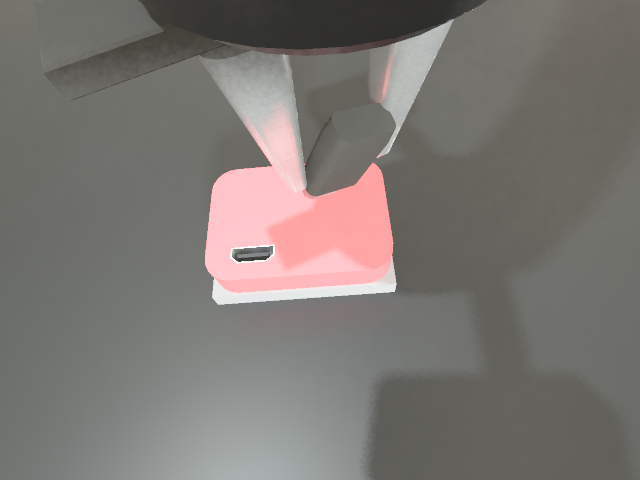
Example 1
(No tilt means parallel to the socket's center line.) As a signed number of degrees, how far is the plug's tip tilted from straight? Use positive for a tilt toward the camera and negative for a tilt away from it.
-14°
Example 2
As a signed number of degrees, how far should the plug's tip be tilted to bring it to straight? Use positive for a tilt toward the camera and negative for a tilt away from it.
+14°
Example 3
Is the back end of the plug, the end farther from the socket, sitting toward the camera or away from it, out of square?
Toward the camera
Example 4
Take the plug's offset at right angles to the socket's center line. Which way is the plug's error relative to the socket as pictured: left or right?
Right
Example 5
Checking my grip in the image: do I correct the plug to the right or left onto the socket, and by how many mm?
Left, 30 mm
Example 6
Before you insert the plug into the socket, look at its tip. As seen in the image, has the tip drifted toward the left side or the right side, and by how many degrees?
The left side, 16 degrees
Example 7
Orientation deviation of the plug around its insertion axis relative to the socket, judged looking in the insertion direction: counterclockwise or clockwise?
counterclockwise
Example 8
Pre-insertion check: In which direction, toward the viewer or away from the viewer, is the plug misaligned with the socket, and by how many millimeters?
Away from the viewer, 11 mm
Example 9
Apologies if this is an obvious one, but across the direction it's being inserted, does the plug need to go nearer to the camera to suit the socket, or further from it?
nearer
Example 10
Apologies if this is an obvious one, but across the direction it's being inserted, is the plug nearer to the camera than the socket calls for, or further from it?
further
